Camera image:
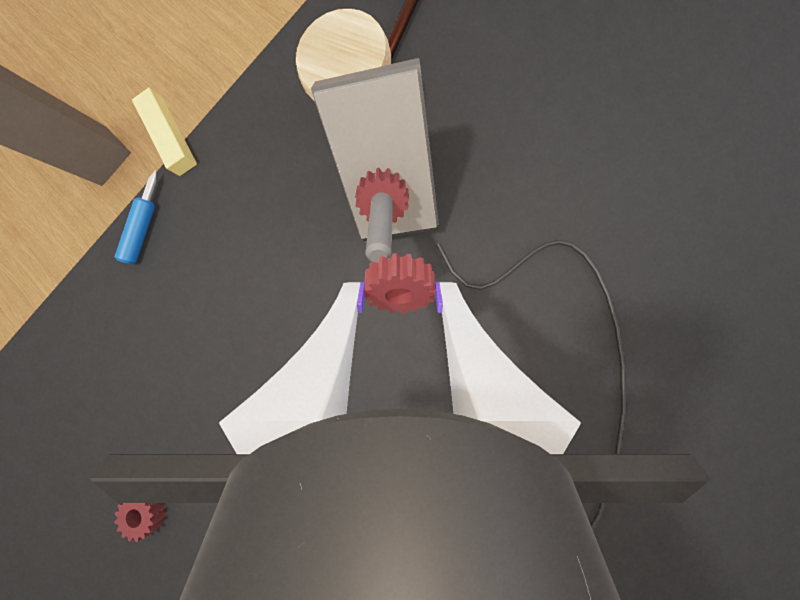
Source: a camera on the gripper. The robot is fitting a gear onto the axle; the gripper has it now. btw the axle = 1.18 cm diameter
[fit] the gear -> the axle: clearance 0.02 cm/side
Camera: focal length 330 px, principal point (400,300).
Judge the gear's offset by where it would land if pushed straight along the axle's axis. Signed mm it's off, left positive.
-9.6 mm

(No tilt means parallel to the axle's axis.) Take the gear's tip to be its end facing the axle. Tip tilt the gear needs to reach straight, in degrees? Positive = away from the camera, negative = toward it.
+12.1°
